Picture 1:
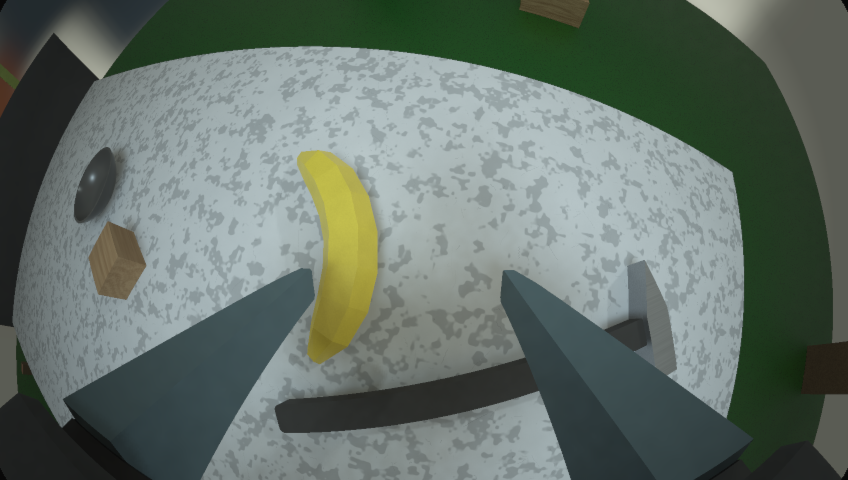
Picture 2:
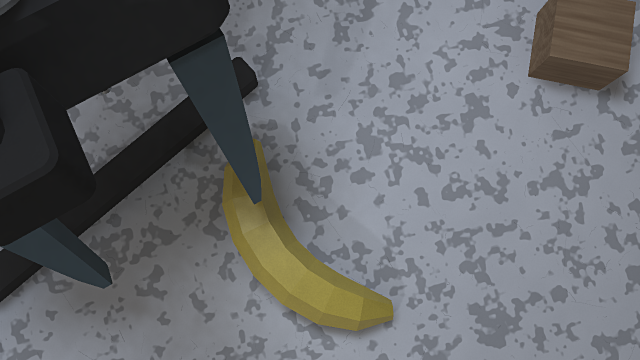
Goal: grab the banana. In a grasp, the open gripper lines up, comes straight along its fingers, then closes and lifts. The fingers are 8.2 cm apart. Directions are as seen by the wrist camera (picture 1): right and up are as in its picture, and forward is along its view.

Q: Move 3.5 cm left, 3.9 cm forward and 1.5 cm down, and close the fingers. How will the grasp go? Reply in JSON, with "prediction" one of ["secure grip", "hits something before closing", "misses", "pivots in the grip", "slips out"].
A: {"prediction": "secure grip"}
